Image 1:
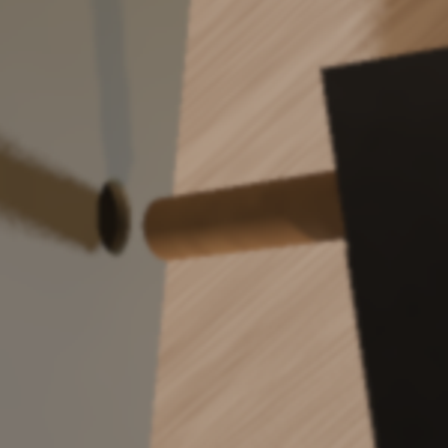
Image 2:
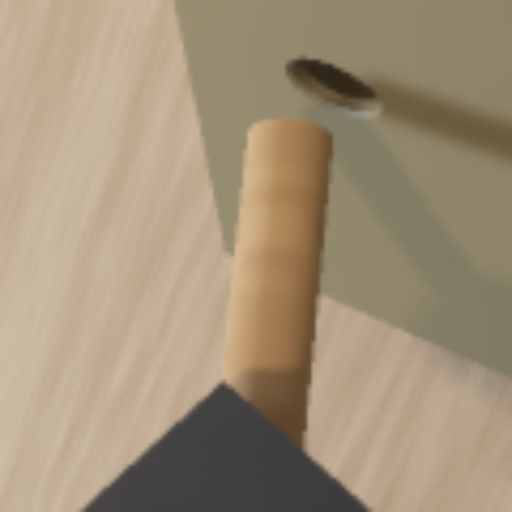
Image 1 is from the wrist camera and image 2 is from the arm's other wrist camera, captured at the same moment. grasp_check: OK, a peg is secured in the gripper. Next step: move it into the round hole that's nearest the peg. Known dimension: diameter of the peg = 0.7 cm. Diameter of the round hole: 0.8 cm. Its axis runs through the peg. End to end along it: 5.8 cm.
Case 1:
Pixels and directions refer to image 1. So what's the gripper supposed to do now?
Swing the peg's tail end 5° down in the image and 21° farther from the camera, pivoting on its tip. Move the peg 1 mm up in the image. Then slide it straight in.
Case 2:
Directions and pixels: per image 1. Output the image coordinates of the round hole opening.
(114, 216)
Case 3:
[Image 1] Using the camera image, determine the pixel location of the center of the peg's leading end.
(165, 229)
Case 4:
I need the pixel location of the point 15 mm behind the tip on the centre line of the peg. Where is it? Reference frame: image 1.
(264, 215)
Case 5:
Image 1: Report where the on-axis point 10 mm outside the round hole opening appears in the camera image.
(195, 215)
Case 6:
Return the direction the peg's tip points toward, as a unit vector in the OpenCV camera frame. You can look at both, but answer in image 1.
[-0.61, 0.26, 0.75]
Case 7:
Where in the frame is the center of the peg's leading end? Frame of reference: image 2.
(290, 137)
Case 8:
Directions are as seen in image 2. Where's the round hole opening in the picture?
(333, 88)
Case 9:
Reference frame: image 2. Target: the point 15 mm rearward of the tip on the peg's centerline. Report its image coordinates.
(273, 300)
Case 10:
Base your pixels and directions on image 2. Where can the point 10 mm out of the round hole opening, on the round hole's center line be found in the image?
(278, 184)
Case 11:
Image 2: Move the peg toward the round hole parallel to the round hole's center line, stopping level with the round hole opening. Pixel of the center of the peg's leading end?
(324, 78)
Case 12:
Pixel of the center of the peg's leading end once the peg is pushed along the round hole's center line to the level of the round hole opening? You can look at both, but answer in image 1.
(116, 229)
